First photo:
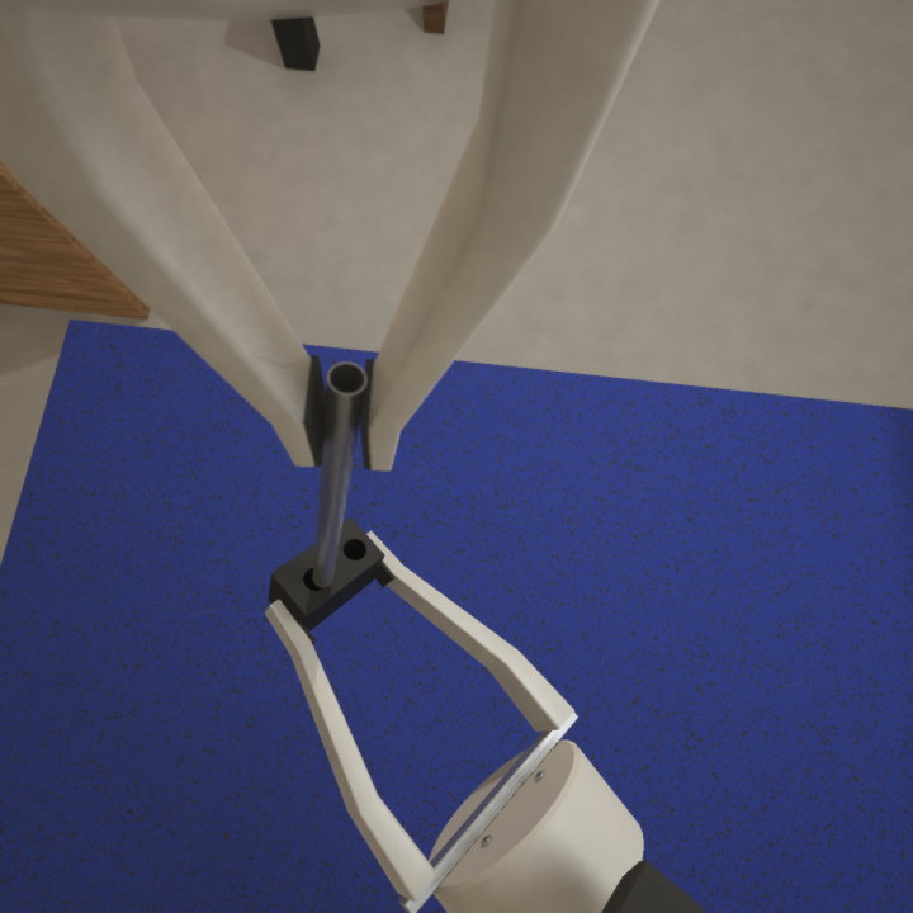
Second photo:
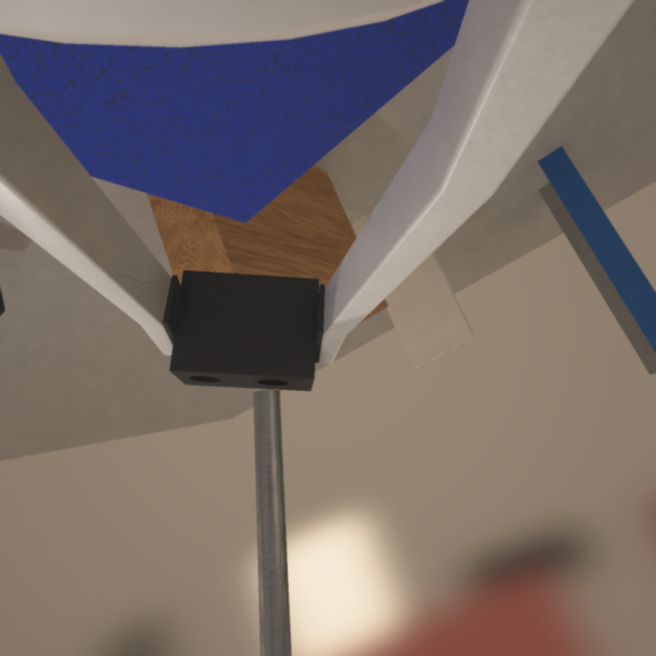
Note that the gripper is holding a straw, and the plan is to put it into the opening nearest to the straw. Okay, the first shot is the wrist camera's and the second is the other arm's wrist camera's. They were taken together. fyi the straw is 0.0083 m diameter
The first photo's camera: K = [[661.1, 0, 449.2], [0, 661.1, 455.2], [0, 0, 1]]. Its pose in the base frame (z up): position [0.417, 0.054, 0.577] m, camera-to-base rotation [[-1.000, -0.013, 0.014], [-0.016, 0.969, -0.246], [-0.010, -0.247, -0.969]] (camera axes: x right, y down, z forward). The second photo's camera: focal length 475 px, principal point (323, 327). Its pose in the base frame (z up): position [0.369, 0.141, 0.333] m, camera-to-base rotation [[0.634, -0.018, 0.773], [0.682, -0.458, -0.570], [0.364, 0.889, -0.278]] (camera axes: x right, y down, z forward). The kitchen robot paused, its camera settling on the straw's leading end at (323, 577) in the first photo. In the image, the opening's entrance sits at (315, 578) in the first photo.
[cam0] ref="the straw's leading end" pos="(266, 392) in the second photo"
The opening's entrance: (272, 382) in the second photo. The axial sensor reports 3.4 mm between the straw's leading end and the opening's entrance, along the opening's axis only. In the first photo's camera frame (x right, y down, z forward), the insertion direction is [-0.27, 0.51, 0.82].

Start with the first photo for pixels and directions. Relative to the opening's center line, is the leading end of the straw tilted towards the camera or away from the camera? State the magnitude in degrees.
6 degrees away

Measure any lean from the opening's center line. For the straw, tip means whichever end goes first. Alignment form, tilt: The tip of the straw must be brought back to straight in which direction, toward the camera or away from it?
The tip must be brought back 6° toward the camera.

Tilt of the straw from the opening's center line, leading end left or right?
right

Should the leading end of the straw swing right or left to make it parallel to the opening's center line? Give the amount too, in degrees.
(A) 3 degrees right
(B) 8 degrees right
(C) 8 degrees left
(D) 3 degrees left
D

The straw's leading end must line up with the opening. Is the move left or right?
left

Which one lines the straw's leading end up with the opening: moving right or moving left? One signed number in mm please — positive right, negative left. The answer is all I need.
-3

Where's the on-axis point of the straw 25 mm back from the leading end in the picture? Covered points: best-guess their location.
(325, 559)

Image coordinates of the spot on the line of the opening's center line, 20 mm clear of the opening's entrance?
(320, 560)

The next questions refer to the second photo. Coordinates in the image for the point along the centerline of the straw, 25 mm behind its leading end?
(269, 476)

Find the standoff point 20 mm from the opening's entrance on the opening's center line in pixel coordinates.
(268, 447)

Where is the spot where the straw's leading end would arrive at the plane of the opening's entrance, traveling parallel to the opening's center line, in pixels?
(267, 381)

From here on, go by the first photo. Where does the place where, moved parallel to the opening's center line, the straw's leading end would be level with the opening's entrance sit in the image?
(322, 580)
